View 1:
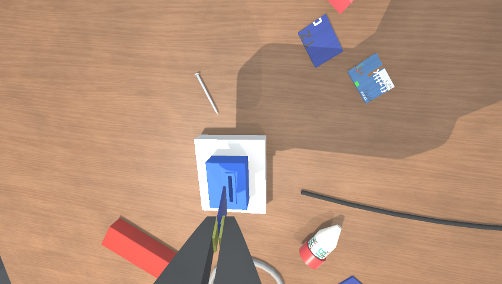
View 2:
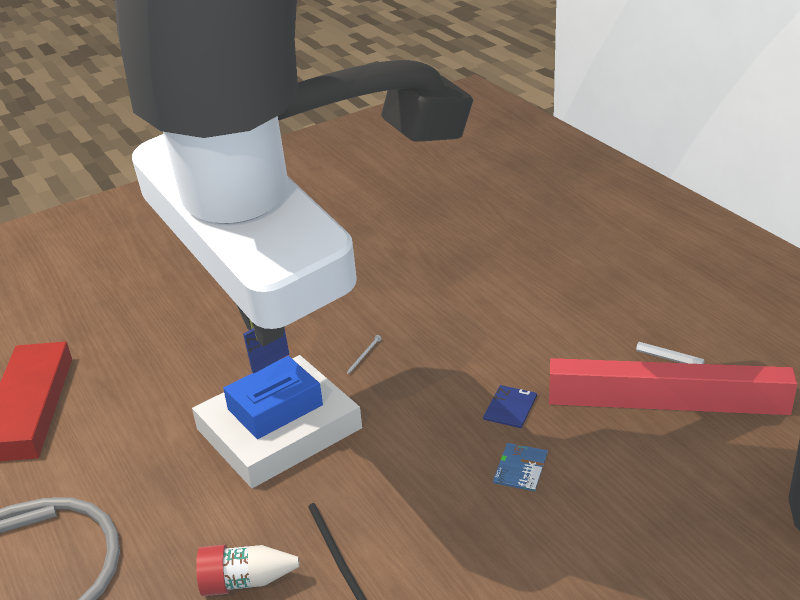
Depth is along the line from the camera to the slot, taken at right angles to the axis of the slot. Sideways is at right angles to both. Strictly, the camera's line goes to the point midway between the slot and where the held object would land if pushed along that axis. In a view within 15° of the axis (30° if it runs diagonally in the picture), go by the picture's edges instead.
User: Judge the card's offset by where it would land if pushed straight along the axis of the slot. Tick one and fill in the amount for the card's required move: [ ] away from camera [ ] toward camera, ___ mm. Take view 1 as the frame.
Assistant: Away from camera, 1.1 mm

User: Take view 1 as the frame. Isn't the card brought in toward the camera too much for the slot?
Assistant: Yes

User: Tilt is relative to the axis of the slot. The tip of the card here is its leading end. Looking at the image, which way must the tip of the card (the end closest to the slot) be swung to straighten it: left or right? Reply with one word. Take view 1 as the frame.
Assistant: right

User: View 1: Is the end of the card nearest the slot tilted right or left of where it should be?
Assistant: left

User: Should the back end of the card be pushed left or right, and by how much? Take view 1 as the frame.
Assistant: Left, 10°
